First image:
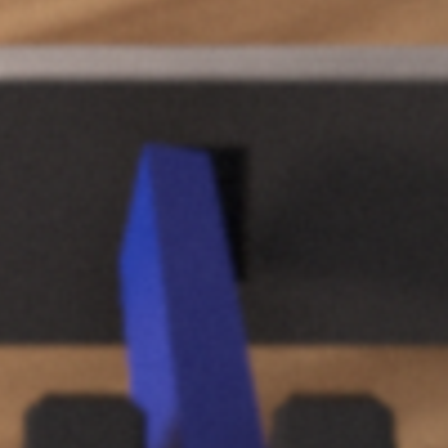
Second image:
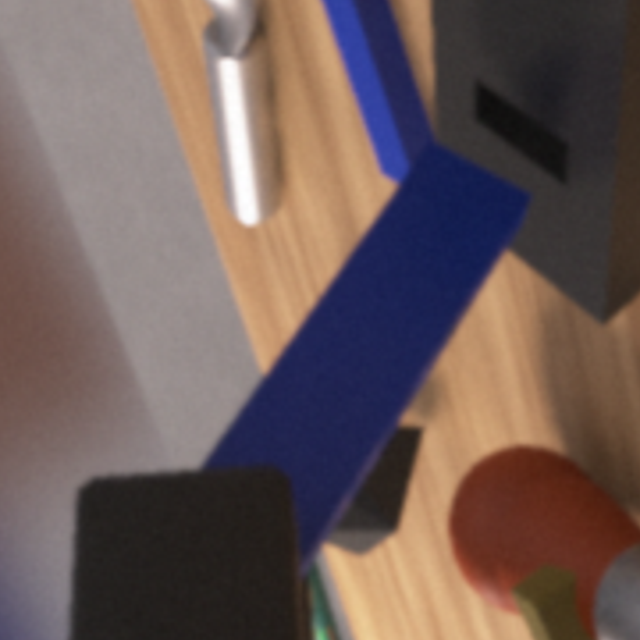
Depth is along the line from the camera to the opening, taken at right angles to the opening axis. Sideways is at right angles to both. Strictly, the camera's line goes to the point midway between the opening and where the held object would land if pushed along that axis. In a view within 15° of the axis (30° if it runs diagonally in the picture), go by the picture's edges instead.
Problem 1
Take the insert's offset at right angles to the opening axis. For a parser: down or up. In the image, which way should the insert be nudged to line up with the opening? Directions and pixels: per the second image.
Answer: up

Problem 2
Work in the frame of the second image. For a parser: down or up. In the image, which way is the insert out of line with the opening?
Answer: down

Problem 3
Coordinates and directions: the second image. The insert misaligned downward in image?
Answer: Yes

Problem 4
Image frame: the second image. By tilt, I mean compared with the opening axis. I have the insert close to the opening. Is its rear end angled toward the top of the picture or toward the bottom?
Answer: Bottom

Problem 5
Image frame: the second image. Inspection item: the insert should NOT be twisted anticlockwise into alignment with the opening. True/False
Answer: False

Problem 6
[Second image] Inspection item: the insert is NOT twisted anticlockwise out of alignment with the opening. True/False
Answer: True

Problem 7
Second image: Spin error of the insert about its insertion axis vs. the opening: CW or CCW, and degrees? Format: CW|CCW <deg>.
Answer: CW 10.8

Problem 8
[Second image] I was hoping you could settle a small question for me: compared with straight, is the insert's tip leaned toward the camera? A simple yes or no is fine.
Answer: No

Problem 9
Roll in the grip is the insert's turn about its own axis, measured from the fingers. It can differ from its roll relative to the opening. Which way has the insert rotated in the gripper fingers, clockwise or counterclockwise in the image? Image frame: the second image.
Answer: Clockwise

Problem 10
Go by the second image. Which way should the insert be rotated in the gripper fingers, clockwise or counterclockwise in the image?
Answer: Counterclockwise

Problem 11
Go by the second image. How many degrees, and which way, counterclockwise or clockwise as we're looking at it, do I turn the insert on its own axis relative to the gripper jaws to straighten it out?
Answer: 11.4 degrees counterclockwise

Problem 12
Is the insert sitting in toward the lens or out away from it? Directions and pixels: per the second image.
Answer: out

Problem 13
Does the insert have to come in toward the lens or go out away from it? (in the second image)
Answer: in

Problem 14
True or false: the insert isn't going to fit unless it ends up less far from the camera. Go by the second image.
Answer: True
